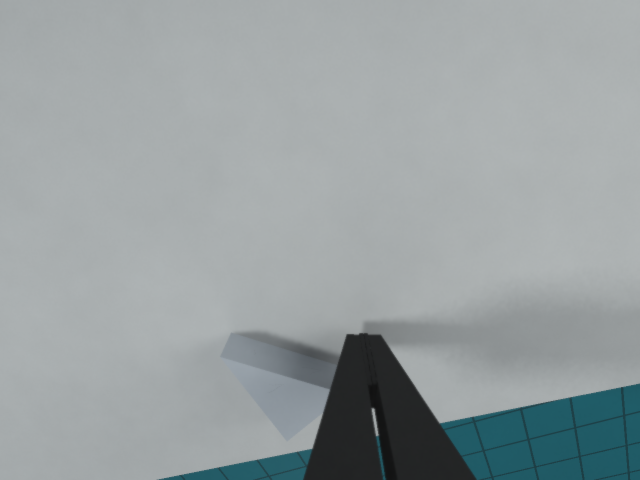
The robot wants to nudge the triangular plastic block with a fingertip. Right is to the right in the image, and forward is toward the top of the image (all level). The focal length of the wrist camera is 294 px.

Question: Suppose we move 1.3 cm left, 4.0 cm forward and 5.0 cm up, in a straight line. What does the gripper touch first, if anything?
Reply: Nothing

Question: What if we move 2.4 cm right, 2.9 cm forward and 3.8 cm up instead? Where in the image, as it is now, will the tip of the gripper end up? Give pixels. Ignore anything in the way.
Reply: [443, 351]

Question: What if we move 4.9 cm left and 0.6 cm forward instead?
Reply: [269, 333]

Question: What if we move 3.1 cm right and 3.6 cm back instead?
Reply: [414, 395]

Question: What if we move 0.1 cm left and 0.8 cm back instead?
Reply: [360, 355]

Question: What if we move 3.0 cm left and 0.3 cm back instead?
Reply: [305, 348]
